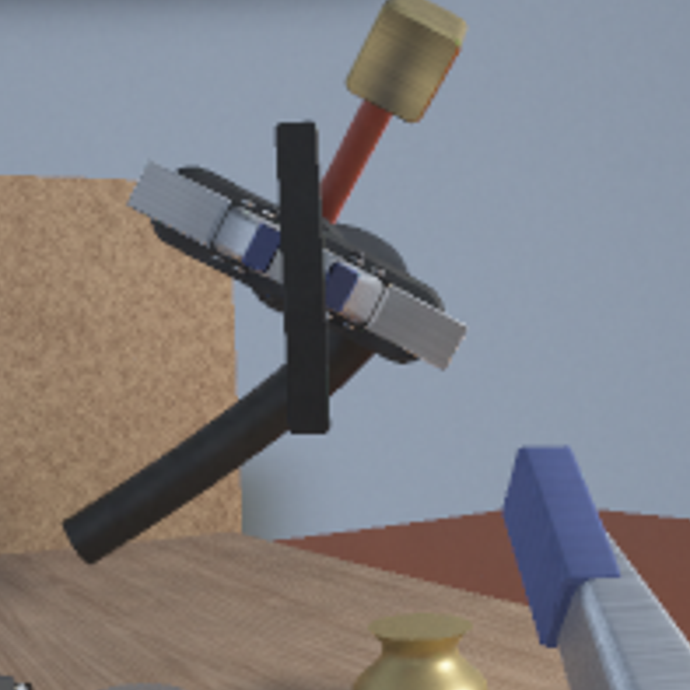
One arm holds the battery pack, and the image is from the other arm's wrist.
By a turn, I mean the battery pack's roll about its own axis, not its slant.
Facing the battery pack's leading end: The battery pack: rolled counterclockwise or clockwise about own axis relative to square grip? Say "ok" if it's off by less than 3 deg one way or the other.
Counterclockwise
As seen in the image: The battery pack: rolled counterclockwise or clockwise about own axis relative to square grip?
Counterclockwise
